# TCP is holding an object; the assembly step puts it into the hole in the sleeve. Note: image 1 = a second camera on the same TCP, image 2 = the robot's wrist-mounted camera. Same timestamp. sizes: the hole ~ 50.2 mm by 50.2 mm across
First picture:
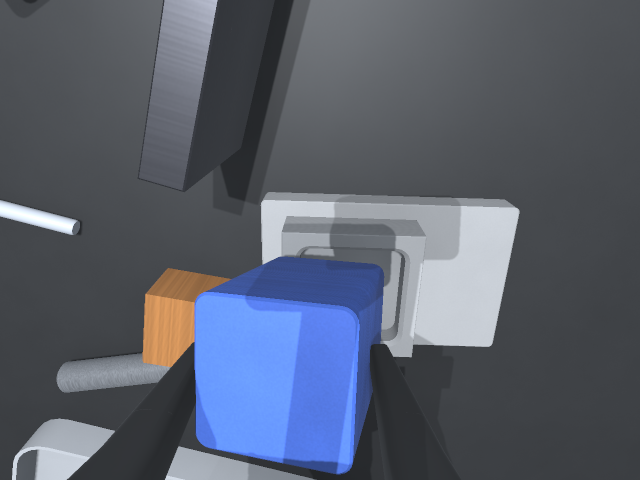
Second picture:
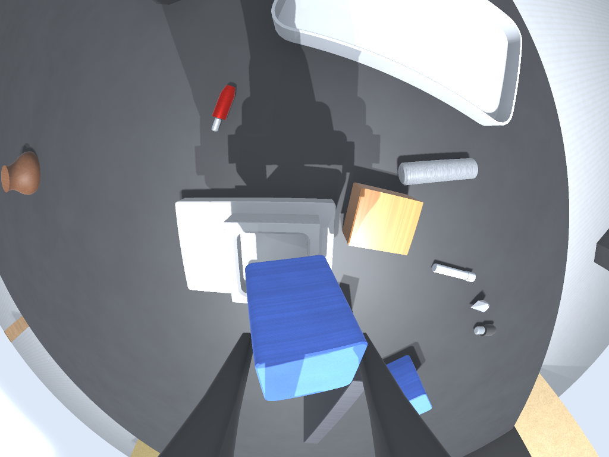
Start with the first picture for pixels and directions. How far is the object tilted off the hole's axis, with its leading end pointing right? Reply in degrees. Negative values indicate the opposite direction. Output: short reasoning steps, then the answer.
Leading end at (325, 315)
50 mm back along its center line: (287, 362)
If it were straight, that would be at (323, 397)
The difference has a component of 34.5 px left
At about 3.11 px/mm, that's 34.5 / 3.11 = 11.1 mm
Its tail end leans asin(11.1 / 50) = 13° that way, so its leading end points right
Answer: 13
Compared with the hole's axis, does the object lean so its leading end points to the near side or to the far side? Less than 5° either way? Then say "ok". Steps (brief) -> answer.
Leading end at (325, 315)
50 mm back along its center line: (287, 362)
If it were straight, that would be at (323, 397)
The difference has a component of 30.6 px to the near side
At about 2.53 px/mm, that's 30.6 / 2.53 = 12.1 mm
Its tail end leans asin(12.1 / 50) = 14° that way, so its leading end points to the far side
Answer: far side
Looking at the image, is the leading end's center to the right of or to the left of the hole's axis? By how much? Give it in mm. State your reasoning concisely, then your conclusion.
Leading end at (325, 315), hole at (350, 298)
Gap along the axis ≈ 21.6 mm
Pushed straight in, it lands at (325, 291)
Its miss has a component of 24.5 px left
Scale that way ≈ 2.06 px/mm
Offset = 24.5 / 2.06 = 11.9 mm
Answer: 11.9 mm left
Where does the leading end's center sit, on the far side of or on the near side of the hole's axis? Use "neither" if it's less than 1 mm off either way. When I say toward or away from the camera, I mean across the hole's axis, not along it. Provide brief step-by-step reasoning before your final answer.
The first picture: leading end at (325, 315), hole at (350, 298)
The second picture: leading end at (286, 287), hole at (271, 267)
Let g be the gap along the axis, d the offset away from the first picture's camera, and s the offset to the right in the first picture
s ≈ -11.9 mm
In the first picture it looks 6.2 mm out along the axis: 0.49 g + 0.87 d + 0.05 s = 6.2
In the second picture it looks 10.4 mm out along the axis: 0.47 g - 0.84 d + 0.29 s = 10.4
Solving: g = 21.6 mm, d = -4.4 mm
Answer: near side
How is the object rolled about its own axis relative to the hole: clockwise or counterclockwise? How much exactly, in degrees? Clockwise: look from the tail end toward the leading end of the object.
1° counterclockwise
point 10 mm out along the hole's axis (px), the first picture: (351, 309)
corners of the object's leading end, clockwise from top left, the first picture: (274, 257), (382, 266), (376, 375), (272, 359)
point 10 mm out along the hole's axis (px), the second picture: (270, 274)
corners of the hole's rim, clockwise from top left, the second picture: (235, 233), (307, 235), (305, 297), (241, 294)
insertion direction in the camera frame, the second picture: [0.00, -0.31, 0.95]
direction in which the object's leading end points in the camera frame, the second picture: [-0.23, -0.51, 0.83]
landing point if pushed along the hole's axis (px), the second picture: (288, 272)
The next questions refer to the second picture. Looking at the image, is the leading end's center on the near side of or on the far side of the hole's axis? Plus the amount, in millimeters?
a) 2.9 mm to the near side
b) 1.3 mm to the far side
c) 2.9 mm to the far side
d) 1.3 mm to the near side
b
